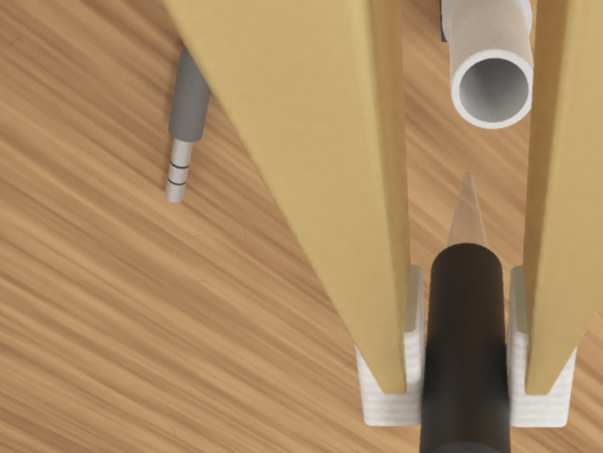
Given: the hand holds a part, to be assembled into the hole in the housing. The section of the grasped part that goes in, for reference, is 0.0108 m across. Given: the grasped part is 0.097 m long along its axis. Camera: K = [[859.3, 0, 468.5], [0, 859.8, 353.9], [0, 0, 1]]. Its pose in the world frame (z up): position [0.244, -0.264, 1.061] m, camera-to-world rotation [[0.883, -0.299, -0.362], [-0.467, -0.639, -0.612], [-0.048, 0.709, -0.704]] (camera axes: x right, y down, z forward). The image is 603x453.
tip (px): (467, 175)
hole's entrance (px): (493, 91)
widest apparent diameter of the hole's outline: 70 px
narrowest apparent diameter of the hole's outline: 64 px
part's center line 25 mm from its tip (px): (467, 231)
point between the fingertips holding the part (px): (465, 390)
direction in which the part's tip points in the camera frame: [0.00, -0.65, 0.76]
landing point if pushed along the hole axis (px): (465, 120)
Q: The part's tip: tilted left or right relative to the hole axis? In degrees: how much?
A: 1 degree right
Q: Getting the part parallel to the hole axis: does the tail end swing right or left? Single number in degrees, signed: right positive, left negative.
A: +1
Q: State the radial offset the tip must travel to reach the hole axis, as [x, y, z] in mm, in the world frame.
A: [10.3, 3.8, -0.6]
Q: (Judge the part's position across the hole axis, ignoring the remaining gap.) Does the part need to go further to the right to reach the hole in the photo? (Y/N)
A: Y
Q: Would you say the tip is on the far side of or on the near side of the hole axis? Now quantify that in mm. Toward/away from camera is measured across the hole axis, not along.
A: 7.6 mm to the far side
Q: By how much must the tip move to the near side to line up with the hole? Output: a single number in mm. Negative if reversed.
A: +7.6
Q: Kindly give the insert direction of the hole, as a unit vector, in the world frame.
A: [-0.07, 0.03, -1.00]
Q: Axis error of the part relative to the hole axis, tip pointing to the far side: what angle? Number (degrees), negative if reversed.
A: +5
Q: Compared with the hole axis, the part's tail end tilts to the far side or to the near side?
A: near side
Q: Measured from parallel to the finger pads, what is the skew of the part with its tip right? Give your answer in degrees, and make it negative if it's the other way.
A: 0
